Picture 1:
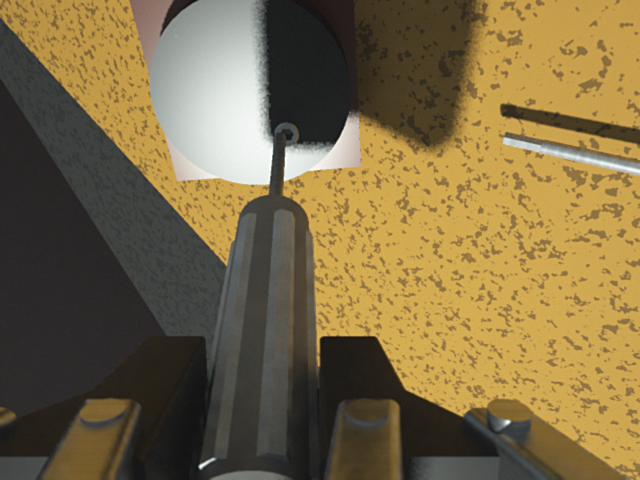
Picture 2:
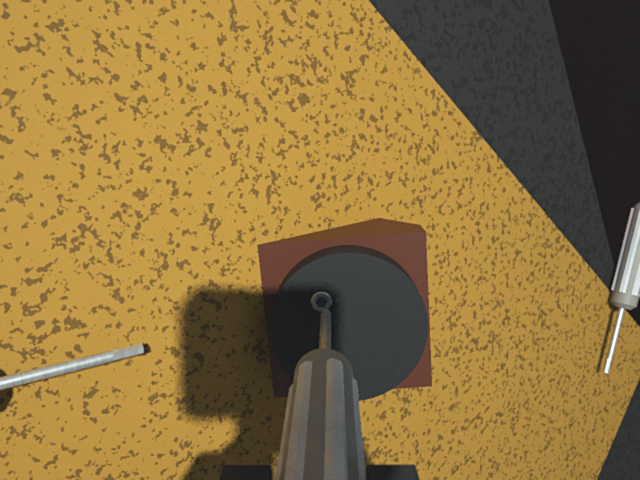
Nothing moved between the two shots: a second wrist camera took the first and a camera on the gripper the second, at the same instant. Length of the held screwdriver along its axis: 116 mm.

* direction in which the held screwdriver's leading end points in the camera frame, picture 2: [0.02, -0.23, 0.97]
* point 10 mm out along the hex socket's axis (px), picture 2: (321, 311)
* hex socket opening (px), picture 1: (286, 134)
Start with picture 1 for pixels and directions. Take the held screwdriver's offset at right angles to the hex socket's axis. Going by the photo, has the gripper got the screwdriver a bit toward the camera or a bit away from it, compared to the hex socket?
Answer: A bit toward the camera, 1.8 mm.
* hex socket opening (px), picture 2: (321, 302)
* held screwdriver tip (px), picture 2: (325, 313)
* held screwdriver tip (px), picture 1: (280, 137)
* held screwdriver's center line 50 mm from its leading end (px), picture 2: (323, 379)
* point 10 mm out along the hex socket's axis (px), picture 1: (285, 148)
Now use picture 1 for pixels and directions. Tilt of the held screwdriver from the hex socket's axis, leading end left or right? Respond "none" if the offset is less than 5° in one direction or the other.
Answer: none
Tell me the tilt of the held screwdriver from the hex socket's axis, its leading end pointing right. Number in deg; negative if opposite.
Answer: -1
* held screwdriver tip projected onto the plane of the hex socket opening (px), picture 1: (281, 128)
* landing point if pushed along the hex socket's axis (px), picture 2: (325, 307)
